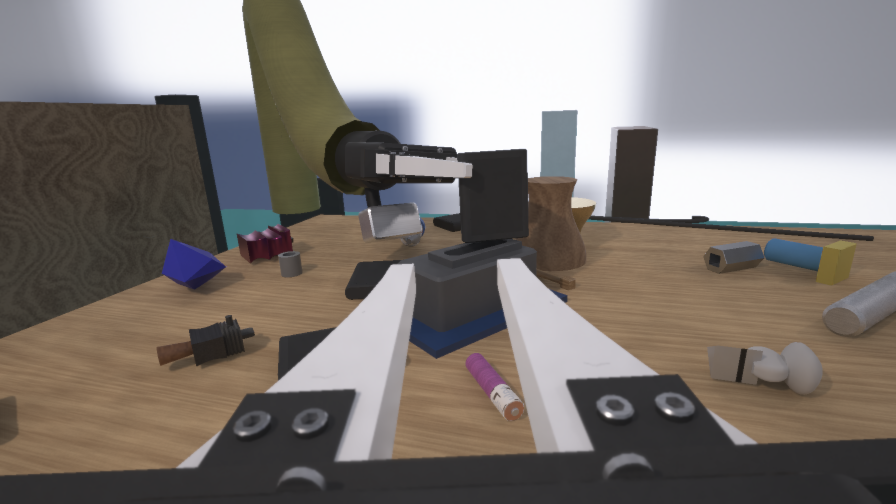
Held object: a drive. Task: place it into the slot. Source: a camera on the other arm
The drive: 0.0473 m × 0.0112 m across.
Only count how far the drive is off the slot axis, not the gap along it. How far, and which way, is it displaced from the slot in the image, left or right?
13 mm right
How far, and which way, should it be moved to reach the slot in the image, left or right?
13 mm left
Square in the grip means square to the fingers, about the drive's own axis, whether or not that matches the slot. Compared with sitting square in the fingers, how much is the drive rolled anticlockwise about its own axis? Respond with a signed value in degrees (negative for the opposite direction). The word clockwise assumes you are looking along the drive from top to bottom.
-28
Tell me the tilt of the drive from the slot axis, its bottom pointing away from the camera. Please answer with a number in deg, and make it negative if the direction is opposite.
-3
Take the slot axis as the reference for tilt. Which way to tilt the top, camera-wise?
Toward the camera.
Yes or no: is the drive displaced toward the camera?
No
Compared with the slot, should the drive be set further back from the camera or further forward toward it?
Further forward
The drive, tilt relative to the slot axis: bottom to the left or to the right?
Right
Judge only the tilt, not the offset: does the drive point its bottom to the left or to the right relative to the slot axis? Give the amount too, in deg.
2 deg right
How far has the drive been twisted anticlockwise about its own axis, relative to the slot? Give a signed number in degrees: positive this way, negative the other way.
-28
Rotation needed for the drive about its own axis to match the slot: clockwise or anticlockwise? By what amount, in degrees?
28 deg anticlockwise
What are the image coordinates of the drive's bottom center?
[495, 238]
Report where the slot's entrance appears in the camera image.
[476, 246]
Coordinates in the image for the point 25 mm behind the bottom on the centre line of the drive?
[494, 203]
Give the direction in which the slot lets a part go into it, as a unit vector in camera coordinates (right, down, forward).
[0.04, 0.96, 0.29]
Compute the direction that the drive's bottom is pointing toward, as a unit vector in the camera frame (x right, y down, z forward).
[0.06, 0.97, 0.23]
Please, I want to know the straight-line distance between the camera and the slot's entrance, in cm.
29.6 cm
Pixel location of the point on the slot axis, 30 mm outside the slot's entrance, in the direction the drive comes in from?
[475, 202]
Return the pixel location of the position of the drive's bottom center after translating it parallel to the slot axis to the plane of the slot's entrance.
[495, 241]
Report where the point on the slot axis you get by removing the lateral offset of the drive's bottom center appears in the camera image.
[476, 243]
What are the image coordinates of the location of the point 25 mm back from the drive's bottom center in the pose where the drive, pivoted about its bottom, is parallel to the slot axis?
[495, 203]
